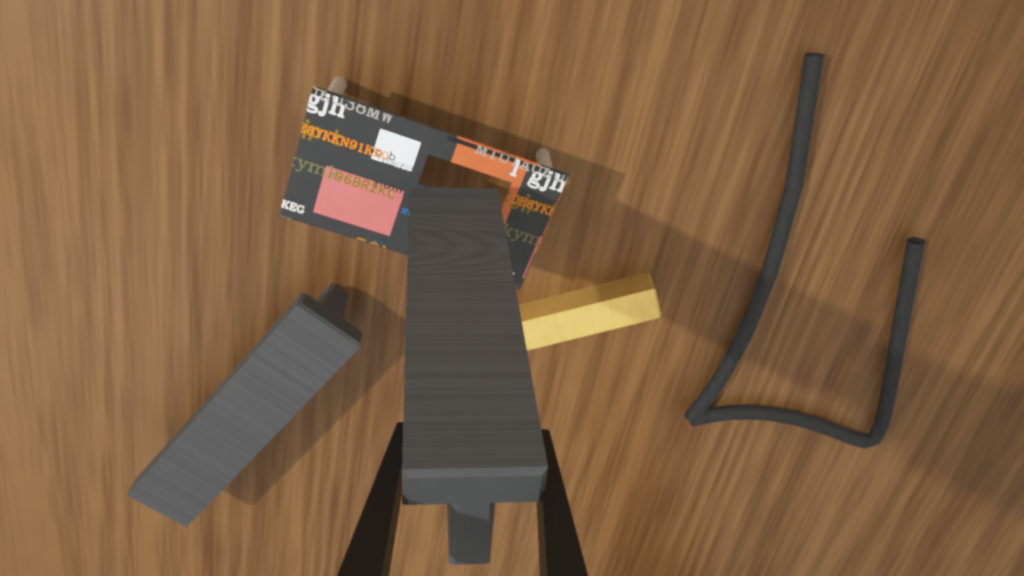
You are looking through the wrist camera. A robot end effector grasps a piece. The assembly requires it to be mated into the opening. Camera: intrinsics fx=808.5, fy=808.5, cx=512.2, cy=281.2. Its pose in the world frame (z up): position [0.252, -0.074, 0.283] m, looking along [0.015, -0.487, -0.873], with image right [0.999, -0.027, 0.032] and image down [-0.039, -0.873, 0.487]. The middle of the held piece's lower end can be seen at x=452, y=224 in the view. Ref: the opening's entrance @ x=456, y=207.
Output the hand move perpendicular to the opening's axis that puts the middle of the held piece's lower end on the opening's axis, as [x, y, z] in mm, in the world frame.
[1.1, 1.5, 0.0]
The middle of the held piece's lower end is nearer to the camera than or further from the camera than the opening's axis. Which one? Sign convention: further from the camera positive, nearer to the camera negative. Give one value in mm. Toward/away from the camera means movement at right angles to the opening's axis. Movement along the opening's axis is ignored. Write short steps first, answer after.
Leading end at x=452, y=224, opening at x=456, y=207
Gap along the axis ≈ 11.0 mm
Pushed straight in, it lands at x=453, y=211
Its miss has a component of 4.3 px further from the camera
Scale that way ≈ 2.69 px/mm
Offset = 4.3 / 2.69 = 1.6 mm
Final answer: 1.6
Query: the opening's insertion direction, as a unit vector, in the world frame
[0.00, 0.00, -1.00]
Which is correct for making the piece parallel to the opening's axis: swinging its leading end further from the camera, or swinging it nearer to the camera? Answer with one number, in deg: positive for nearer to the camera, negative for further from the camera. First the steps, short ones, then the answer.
If it were straight, the piece would be seen about 25° from end-on
It's seen about 29° from end-on
Its tail end leans 29 - 25 = 4° further from the camera, so its leading end points nearer to the camera
Final answer: -4
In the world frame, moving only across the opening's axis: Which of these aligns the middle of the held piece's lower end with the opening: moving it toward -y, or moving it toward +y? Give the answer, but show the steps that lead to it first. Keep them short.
Move to the right ≈ 0.9 mm, along [0.99, -0.13, 0.00]
Move further from the camera ≈ -1.6 mm, along [-0.13, -0.99, 0.00]
y: 0.9 × -0.13 + -1.6 × -0.99 = 1.5 mm
Final answer: +y
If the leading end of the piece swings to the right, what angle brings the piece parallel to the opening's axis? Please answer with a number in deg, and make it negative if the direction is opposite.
4
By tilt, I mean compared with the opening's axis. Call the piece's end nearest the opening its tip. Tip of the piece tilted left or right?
Left
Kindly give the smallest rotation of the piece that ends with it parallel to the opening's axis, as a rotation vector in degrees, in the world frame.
[-4, -4, 0]
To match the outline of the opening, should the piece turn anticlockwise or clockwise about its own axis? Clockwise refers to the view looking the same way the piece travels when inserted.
clockwise
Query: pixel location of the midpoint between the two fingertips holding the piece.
x=472, y=439
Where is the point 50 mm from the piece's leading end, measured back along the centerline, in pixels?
x=458, y=311
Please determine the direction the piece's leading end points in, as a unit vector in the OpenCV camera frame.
[-0.10, -0.54, 0.83]
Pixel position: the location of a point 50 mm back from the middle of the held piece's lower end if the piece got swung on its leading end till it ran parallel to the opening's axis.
x=446, y=302
